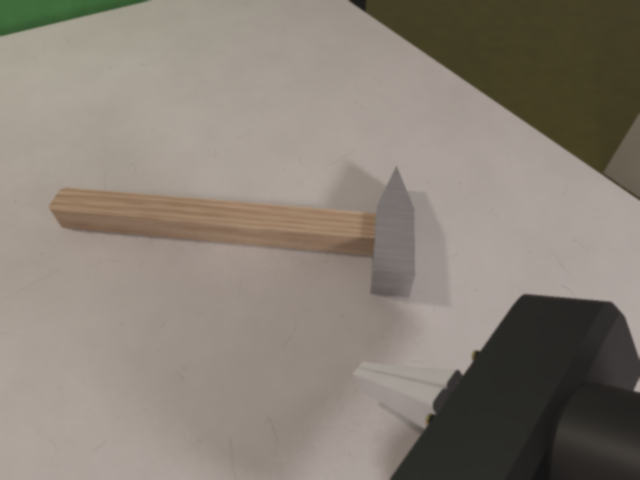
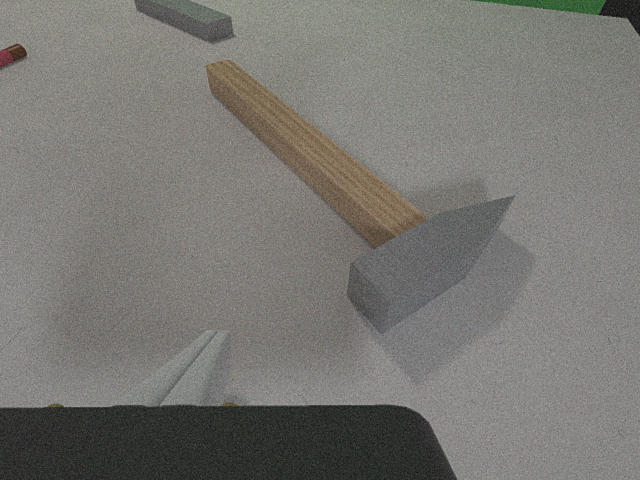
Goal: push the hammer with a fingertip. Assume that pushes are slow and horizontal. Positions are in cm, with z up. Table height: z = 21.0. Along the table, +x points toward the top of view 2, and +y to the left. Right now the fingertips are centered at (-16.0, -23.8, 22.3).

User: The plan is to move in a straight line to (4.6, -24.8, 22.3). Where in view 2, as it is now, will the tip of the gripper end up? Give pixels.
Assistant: (283, 85)

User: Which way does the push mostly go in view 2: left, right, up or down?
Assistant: up

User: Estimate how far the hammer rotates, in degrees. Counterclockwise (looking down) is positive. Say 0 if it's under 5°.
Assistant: -14

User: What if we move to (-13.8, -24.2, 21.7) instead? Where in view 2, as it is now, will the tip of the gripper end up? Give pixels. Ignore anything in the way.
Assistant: (240, 306)

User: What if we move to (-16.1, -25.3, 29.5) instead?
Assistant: (233, 201)

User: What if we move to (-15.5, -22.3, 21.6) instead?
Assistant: (185, 345)

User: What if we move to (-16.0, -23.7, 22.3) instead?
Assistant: (216, 349)
